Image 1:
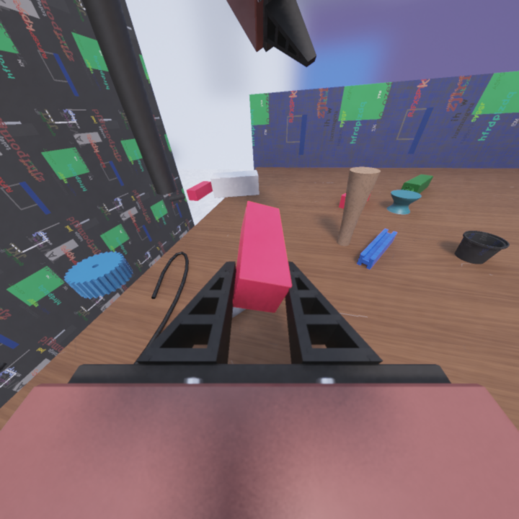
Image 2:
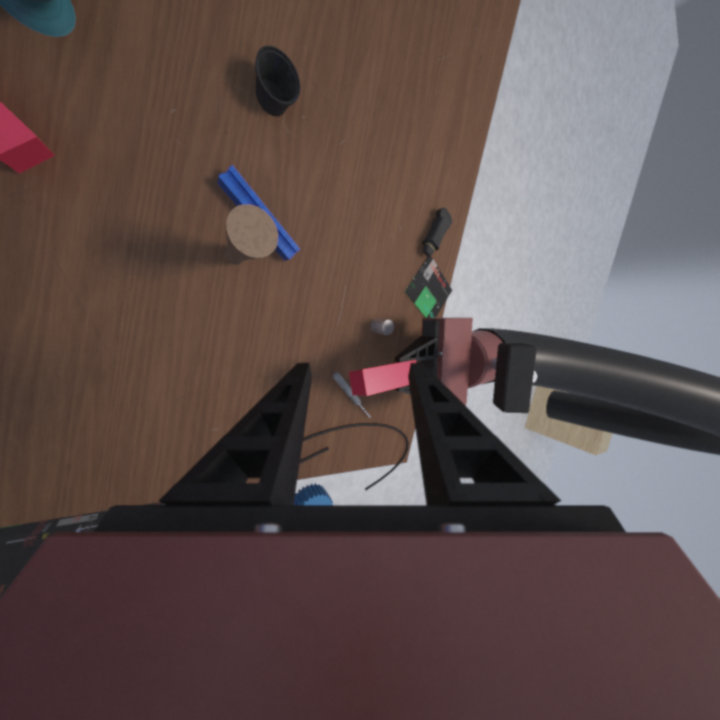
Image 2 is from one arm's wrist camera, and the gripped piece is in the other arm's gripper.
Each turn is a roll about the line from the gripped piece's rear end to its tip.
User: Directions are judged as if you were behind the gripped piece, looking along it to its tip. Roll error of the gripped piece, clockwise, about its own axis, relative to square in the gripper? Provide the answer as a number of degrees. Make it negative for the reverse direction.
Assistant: 15
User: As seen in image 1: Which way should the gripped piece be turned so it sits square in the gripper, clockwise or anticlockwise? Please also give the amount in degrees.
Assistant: 15° anticlockwise
